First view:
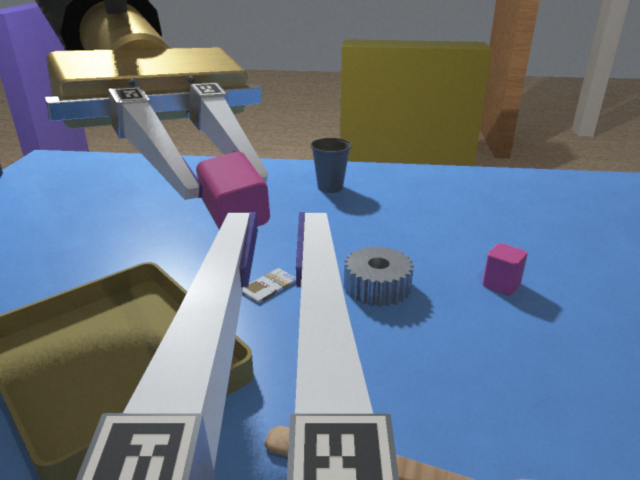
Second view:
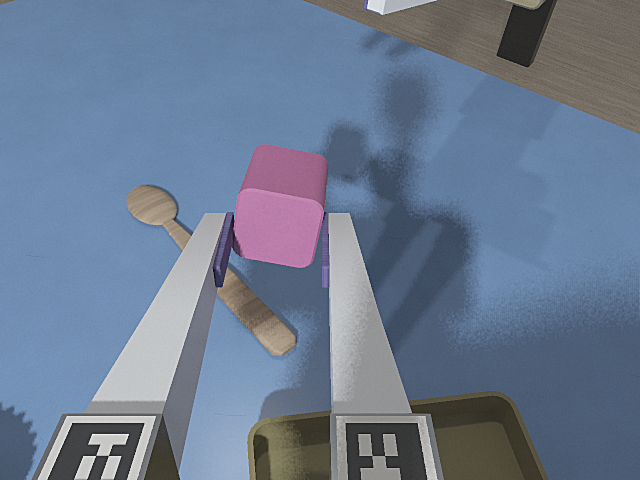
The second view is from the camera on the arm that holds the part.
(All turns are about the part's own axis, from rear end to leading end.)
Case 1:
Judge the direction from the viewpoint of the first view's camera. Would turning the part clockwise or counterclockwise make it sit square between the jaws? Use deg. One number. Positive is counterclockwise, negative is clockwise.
-10.5
